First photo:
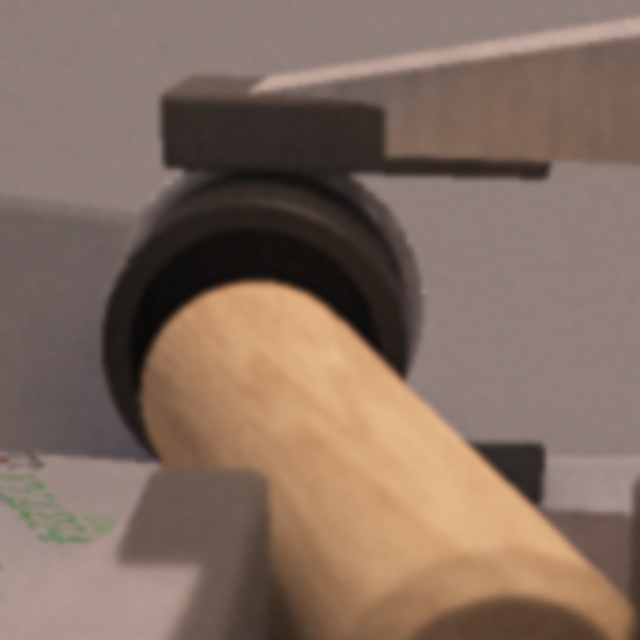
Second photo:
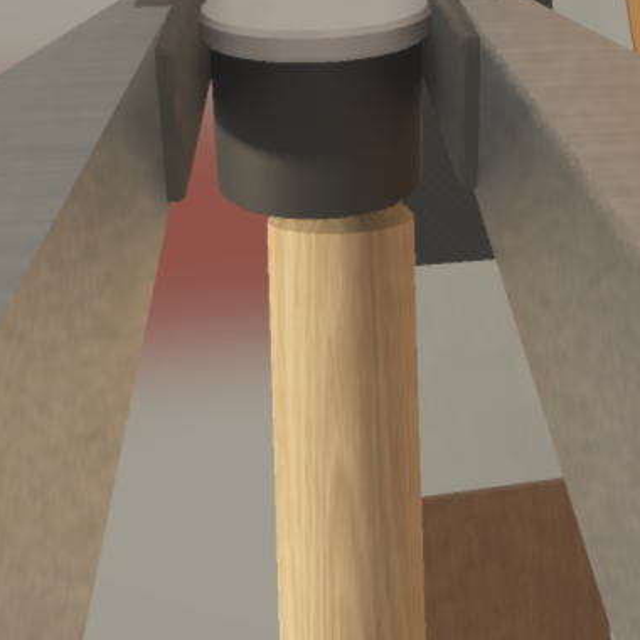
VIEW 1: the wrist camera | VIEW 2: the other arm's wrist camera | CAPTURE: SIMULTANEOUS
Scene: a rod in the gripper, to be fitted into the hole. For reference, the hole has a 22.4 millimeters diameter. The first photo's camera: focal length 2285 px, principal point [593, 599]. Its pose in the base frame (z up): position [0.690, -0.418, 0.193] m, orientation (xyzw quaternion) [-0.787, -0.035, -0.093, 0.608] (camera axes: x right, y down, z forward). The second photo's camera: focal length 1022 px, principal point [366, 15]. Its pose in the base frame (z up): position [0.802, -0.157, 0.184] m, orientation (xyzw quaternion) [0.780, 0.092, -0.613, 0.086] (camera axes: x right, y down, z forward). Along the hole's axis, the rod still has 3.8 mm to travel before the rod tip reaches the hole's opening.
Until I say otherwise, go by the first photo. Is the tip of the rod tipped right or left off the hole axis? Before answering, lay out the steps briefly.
Tip at [251, 390]
50 mm back along its center line: [366, 547]
If it were straight, that would be at [202, 556]
The difference has a component of 163.3 px right
At about 14.75 px/mm, that's 163.3 / 14.75 = 11.1 mm
Its rear end leans asin(11.1 / 50) = 13° that way, so its tip points left
Final answer: Left

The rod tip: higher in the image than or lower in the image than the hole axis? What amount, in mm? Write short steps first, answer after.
Tip at [251, 390], hole at [255, 352]
Gap along the axis ≈ 3.8 mm
Pushed straight in, it lands at [254, 380]
Its miss has a component of 27.9 px down in the image
Scale that way ≈ 10.92 px/mm
Offset = 27.9 / 10.92 = 2.6 mm
Final answer: 2.6 mm lower
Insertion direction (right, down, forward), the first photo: [-0.07, -0.31, 0.95]
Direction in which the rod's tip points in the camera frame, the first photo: [-0.29, -0.30, 0.91]
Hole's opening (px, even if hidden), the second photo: [320, 177]
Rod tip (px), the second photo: [340, 202]
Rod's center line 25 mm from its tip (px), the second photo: [345, 386]
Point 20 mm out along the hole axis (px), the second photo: [324, 312]
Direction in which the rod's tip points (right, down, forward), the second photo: [-0.03, -1.00, -0.01]
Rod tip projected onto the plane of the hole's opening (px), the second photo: [339, 176]

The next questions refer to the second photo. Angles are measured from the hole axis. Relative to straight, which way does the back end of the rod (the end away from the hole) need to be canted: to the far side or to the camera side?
Far side

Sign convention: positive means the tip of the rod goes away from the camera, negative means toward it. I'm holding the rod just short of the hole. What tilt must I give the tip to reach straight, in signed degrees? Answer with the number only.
-13

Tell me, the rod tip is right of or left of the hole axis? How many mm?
2.6 mm right
